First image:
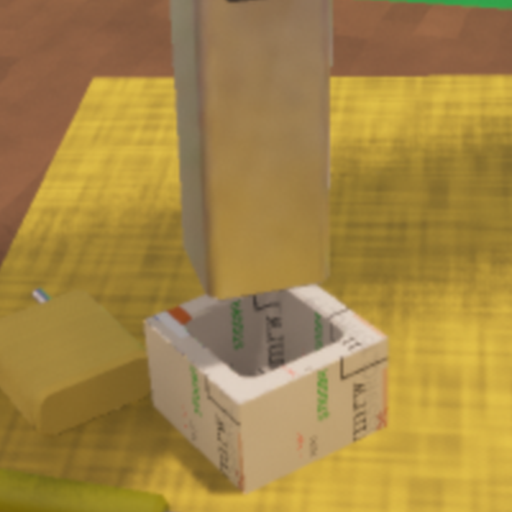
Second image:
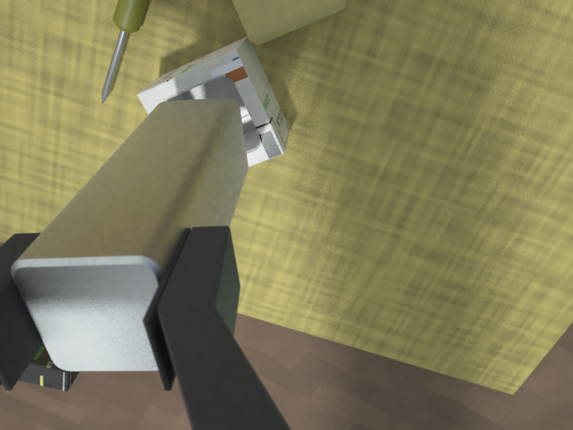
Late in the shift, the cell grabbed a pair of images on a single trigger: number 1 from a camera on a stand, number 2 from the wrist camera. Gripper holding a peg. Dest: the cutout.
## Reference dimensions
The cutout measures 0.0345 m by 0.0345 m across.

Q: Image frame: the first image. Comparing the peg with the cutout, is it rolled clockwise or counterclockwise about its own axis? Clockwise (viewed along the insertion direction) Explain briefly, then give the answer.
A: Across its tip, its midline runs from [198, 272] to [309, 253]
Matched to the cutout, that would run from [205, 280] to [301, 245]
So it's rolled about 18° clockwise
Final answer: Clockwise

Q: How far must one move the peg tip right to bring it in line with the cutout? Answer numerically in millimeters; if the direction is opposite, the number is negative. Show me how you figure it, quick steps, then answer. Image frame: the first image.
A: Tip at [254, 262], cutout at [263, 327]
Gap along the axis ≈ 20.9 mm
Pushed straight in, it lands at [258, 325]
Its miss has a component of 4.9 px left
Scale that way ≈ 3.58 px/mm
Offset = 4.9 / 3.58 = 1.4 mm
Final answer: 1.4

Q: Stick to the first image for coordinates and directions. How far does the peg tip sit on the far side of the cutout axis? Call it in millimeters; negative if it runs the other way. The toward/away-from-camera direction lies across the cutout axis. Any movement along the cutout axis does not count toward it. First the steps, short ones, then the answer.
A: The first image: tip at [254, 262], cutout at [263, 327]
The second image: tip at [203, 139], cutout at [211, 124]
Let g be the gap along the axis, d the offset away from the first image's camera, and s the offset to the right in the first image
s ≈ -1.4 mm
In the first image it looks 17.7 mm out along the axis: 0.82 g + 0.57 d = 17.7
In the second image it looks 0.4 mm across the axis (right is positive): 0.9 d + 0.44 s = 0.4
Solving: g = 20.8 mm, d = 1.1 mm
Final answer: 1.1

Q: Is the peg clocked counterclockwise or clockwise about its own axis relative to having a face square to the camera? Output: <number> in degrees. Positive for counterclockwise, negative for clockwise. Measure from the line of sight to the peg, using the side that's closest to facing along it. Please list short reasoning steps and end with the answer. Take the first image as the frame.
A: Across its tip, its midline runs from [198, 272] to [309, 253]
Square to the camera, that would run from [196, 264] to [312, 261]
So it's rolled about 15° counterclockwise
Final answer: 15
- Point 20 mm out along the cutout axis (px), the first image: [259, 267]
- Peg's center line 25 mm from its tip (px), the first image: [252, 181]
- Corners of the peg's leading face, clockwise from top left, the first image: [185, 243], [292, 226], [327, 282], [212, 302]
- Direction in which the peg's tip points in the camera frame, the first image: [0.06, 0.83, 0.55]
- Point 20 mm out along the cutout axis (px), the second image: [201, 141]
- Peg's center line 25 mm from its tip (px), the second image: [188, 165]
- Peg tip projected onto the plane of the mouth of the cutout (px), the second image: [214, 122]
